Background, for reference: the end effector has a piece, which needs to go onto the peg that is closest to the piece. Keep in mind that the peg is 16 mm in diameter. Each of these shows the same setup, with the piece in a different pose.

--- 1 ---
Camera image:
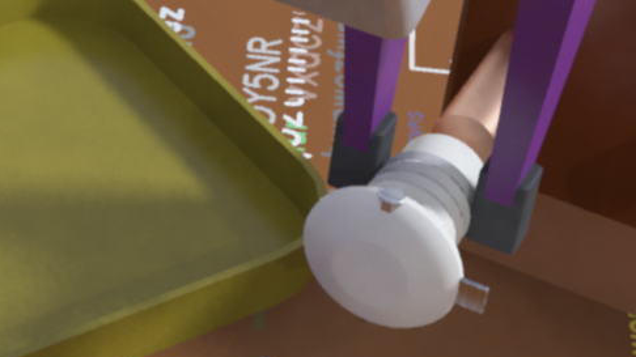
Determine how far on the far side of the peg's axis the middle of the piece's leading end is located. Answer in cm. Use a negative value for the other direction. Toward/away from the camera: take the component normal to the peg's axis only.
0.0

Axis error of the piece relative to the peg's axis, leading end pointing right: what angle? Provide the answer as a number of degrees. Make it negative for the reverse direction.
0

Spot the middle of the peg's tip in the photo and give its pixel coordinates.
(463, 144)

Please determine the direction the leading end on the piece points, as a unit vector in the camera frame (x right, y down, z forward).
[0.55, -0.54, 0.64]

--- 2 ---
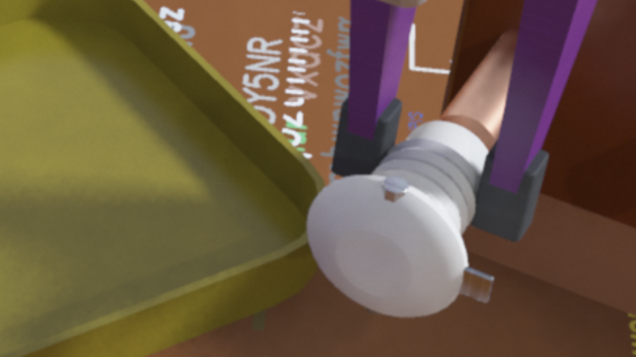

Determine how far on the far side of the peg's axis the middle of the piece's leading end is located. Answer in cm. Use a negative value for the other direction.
-0.4

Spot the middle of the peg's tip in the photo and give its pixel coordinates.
(463, 144)

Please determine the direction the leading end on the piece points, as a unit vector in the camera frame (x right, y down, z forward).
[0.55, -0.55, 0.62]

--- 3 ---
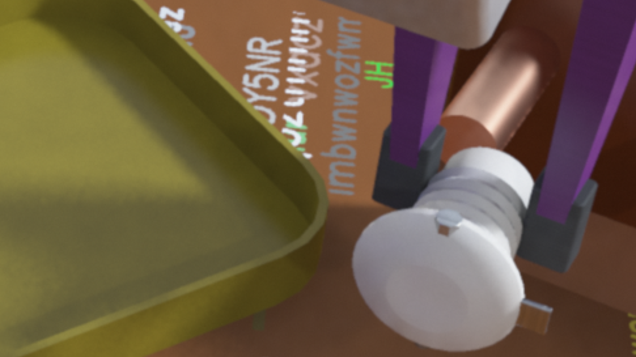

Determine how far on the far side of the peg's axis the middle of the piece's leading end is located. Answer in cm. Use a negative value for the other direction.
-0.9

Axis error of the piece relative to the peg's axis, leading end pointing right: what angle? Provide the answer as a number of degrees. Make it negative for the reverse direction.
-4

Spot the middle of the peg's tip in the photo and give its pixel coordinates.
(463, 144)

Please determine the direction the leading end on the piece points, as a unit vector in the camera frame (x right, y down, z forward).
[0.50, -0.58, 0.65]

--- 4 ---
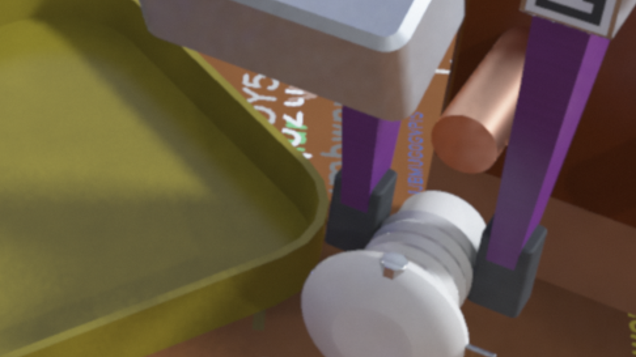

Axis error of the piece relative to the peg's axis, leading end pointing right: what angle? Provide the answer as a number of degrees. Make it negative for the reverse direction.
-2

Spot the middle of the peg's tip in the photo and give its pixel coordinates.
(463, 144)

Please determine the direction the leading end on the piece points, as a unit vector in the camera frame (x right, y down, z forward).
[0.53, -0.55, 0.65]

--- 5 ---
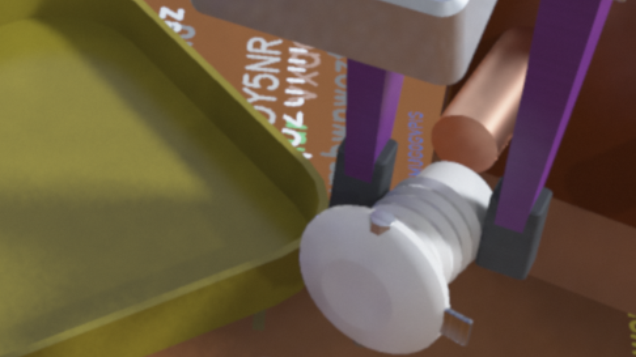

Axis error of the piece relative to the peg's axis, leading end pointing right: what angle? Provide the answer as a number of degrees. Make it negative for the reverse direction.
8

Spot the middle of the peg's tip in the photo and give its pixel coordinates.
(463, 144)

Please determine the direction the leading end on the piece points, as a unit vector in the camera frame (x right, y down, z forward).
[0.67, -0.48, 0.56]

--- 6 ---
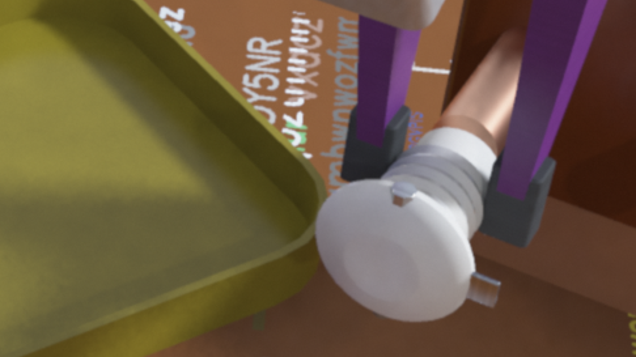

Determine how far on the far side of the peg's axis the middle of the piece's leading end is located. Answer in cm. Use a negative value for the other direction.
-0.2

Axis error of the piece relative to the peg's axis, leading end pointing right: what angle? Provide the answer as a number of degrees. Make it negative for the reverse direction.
1

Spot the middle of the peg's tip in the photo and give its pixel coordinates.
(463, 144)

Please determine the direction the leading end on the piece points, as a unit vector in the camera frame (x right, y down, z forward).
[0.56, -0.54, 0.62]

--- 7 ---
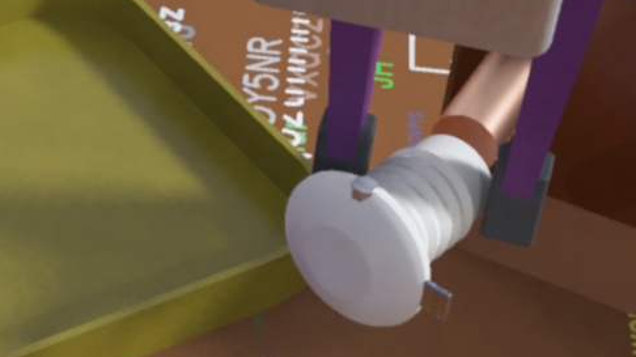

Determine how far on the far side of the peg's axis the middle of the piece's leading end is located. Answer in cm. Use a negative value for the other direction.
-1.0

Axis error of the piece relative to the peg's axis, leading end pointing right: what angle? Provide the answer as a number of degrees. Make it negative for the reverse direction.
13

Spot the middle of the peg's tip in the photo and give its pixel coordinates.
(463, 144)

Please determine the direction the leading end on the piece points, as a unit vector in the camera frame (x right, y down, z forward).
[0.73, -0.45, 0.52]

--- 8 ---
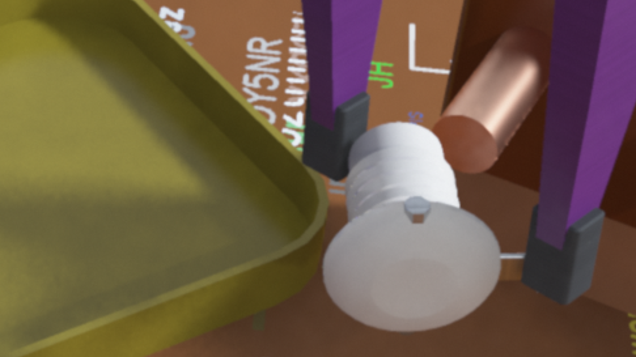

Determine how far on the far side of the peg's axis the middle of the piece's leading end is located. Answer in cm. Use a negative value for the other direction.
-0.7

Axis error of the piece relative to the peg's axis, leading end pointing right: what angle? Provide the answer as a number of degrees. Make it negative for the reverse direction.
-28

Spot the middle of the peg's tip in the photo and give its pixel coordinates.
(463, 144)

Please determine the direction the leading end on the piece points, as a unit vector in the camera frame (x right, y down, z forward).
[0.07, -0.67, 0.74]
